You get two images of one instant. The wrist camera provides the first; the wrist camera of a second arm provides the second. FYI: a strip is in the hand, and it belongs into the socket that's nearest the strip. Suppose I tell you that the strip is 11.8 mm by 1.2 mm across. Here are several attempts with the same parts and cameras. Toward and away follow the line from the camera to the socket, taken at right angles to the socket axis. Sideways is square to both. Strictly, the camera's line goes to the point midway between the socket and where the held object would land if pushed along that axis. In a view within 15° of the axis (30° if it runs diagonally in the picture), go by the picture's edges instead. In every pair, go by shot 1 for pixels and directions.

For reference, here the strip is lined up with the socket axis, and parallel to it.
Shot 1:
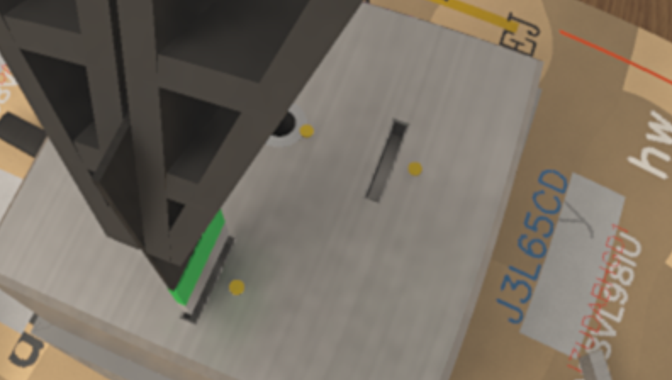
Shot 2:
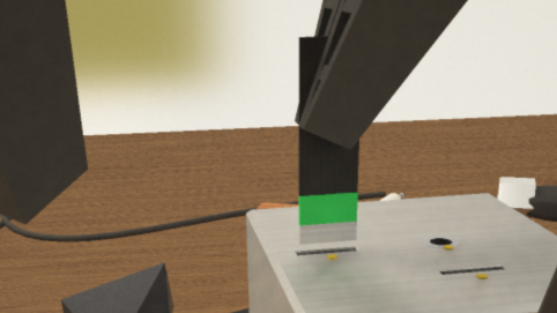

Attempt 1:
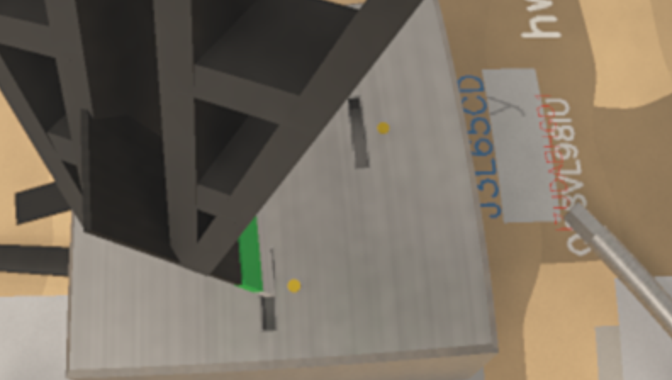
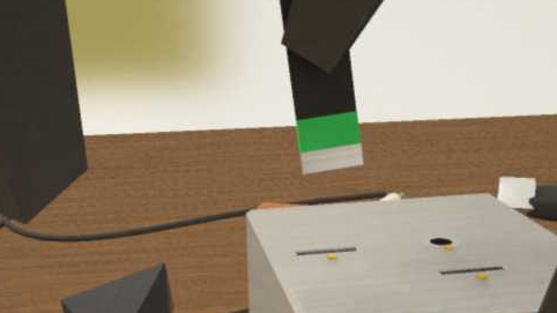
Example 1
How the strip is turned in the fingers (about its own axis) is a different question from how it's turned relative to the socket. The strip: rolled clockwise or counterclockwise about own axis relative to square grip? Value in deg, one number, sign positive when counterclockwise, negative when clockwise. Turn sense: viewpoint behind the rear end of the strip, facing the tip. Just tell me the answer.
28

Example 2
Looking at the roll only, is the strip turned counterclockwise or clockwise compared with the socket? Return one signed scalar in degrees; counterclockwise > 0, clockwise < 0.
1

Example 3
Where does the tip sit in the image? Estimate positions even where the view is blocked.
[266, 250]

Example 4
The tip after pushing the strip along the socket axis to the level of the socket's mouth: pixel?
[282, 285]

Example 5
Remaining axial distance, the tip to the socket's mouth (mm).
17.6 mm

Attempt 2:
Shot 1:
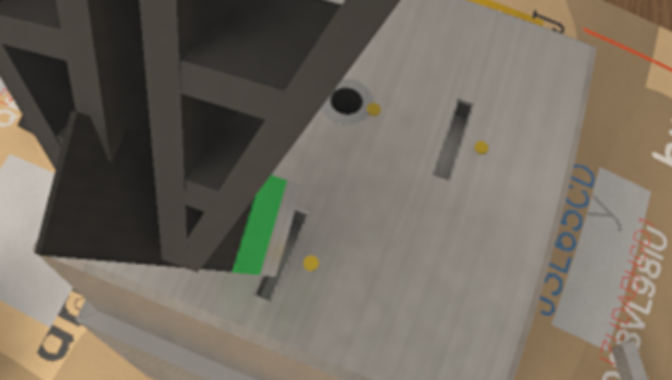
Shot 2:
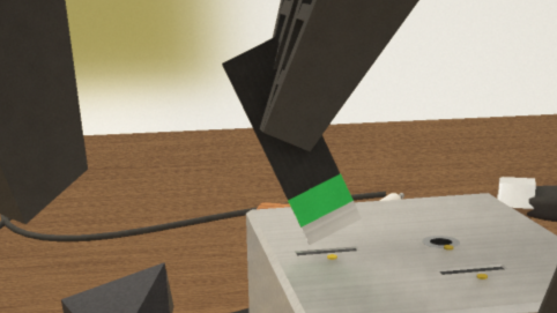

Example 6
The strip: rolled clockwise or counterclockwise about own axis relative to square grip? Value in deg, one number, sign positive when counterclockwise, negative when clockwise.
4

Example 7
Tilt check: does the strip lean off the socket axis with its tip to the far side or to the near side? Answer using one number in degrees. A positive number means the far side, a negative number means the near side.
12

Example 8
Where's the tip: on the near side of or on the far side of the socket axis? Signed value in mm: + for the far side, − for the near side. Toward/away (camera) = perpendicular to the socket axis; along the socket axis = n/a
1.5

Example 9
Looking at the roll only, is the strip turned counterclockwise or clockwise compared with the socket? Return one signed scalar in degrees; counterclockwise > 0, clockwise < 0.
0

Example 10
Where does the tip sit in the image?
[284, 229]

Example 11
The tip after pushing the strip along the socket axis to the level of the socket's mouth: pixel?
[286, 241]

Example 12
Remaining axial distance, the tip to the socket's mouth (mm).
4.0 mm

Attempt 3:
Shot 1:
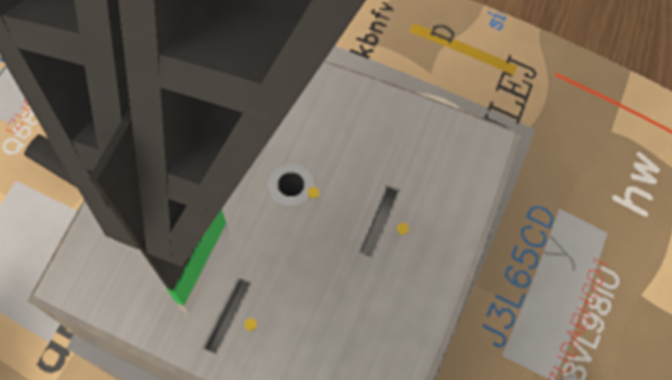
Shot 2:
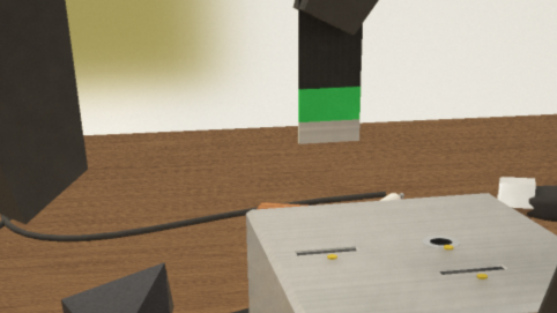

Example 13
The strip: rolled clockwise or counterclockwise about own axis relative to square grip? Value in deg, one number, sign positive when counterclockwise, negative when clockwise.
-2

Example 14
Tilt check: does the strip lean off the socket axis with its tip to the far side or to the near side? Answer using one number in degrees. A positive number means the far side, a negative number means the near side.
0

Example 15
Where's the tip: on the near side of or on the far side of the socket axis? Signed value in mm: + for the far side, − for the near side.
-0.1

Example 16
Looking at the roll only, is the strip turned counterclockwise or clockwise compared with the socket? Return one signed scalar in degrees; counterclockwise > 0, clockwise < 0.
0

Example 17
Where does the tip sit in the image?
[206, 272]

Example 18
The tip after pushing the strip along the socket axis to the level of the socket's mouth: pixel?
[227, 315]

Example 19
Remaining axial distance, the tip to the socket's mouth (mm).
22.4 mm

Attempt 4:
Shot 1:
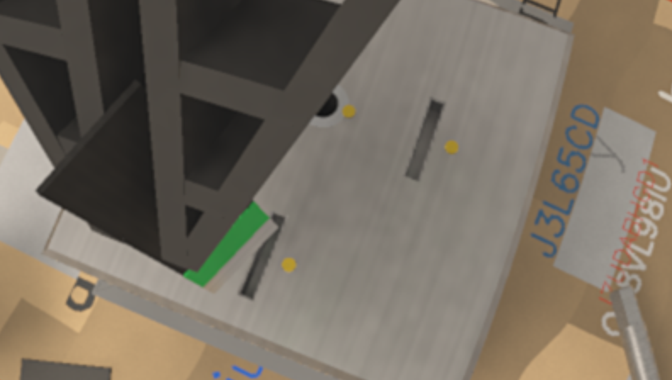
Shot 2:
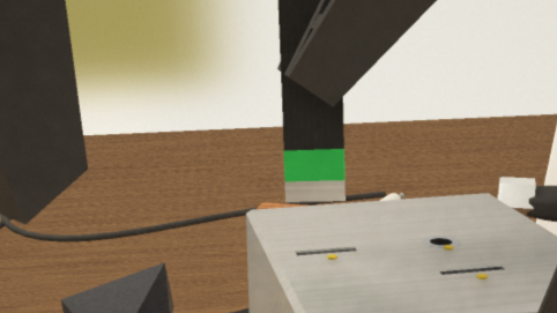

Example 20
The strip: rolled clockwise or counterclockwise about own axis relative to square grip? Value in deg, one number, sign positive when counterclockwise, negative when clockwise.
-23

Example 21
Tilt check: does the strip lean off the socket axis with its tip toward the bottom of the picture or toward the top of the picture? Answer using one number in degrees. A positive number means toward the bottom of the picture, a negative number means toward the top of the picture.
4

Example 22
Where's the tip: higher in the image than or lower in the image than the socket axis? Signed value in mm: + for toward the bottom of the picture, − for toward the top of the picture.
2.4

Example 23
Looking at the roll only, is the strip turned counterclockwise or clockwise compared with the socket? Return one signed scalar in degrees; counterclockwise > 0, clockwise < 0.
-23

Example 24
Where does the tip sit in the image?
[243, 257]

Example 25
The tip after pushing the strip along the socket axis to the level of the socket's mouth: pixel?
[255, 271]

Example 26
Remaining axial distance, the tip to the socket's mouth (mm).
10.7 mm
